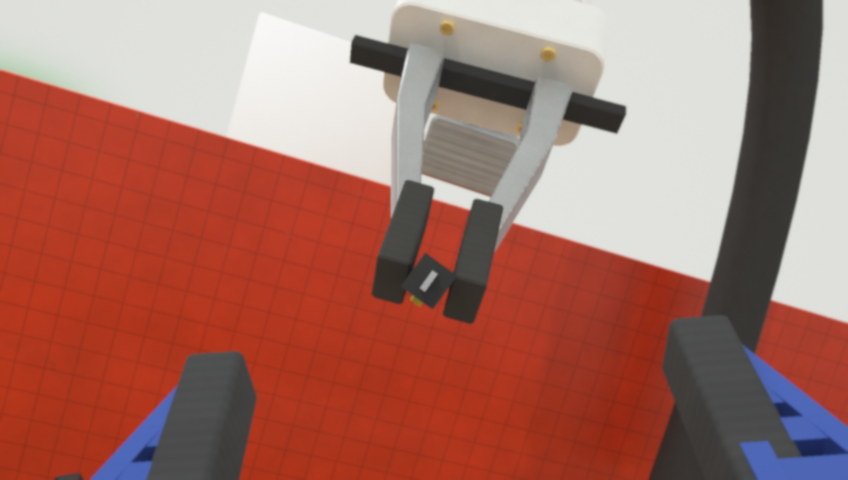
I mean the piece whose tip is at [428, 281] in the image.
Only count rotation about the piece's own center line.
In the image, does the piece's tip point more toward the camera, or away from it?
Toward
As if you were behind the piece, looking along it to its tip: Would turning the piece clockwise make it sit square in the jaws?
Yes
